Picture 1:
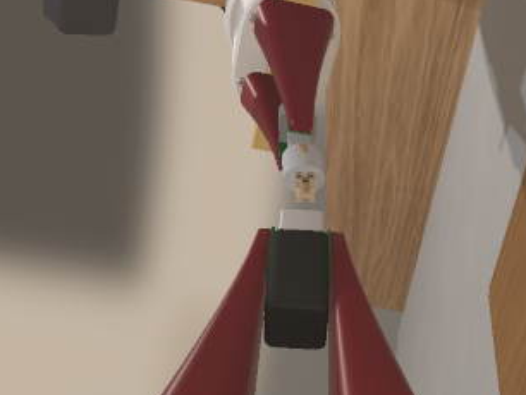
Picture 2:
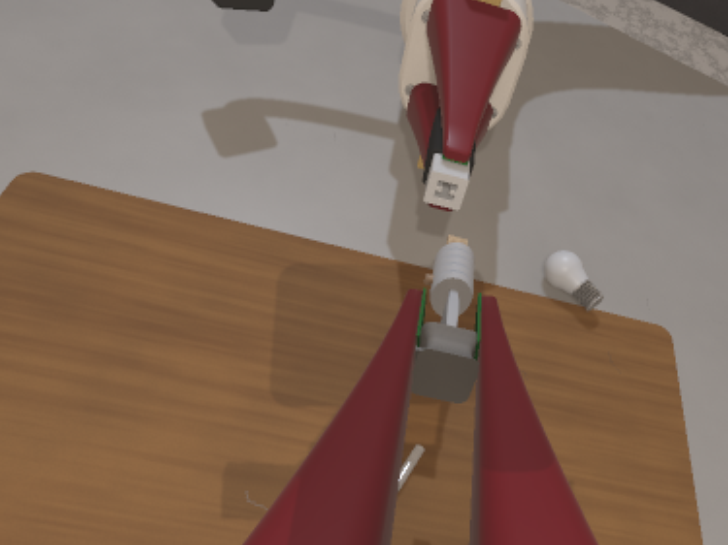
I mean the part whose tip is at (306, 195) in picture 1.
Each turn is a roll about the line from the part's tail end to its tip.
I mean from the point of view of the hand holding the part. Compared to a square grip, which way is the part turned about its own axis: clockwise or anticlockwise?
Clockwise
